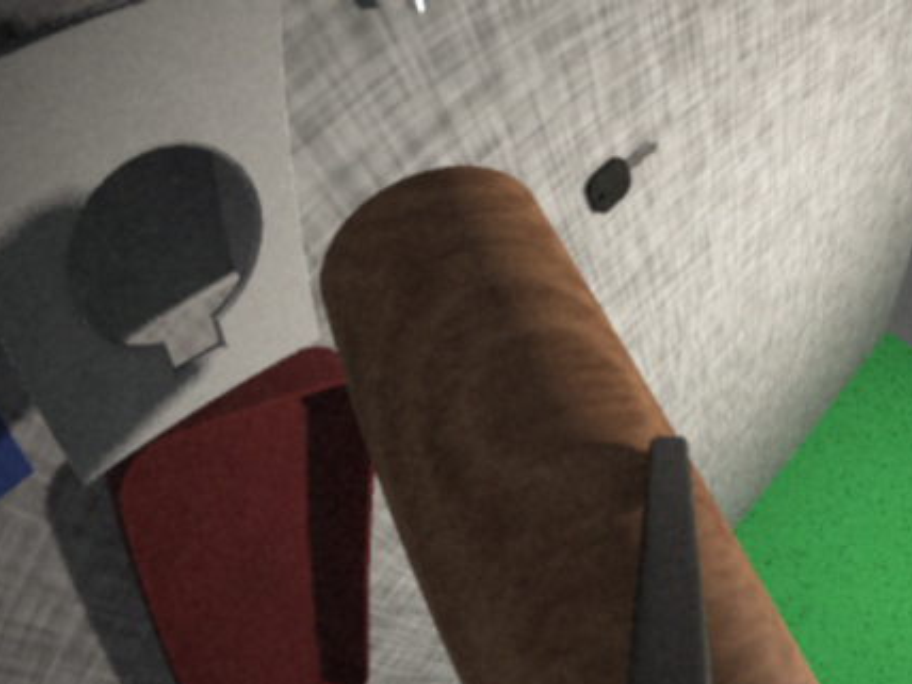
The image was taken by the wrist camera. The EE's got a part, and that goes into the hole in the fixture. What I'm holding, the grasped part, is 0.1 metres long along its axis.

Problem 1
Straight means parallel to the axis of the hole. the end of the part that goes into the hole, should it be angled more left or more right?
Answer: left

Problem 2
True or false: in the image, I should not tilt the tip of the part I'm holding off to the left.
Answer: False

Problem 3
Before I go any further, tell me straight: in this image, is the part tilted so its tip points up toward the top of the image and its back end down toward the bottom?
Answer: Yes

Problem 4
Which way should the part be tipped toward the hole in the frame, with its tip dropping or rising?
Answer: dropping

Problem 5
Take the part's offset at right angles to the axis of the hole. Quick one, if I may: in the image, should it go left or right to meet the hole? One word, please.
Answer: left
